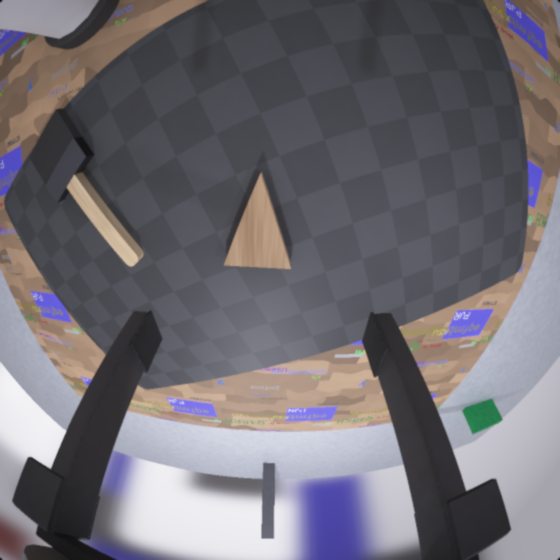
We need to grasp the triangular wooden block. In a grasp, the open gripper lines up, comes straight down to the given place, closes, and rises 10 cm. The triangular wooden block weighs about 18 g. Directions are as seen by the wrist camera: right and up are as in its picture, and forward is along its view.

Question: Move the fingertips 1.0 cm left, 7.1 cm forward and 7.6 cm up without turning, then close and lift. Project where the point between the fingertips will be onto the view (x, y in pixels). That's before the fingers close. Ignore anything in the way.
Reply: (254, 213)

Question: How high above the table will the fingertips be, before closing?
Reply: 1.0 cm

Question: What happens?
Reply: It's held firmly, and lifts cleanly.

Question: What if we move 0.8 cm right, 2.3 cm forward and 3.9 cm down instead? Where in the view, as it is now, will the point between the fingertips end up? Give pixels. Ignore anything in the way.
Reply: (275, 384)

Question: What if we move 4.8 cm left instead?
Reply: (167, 325)
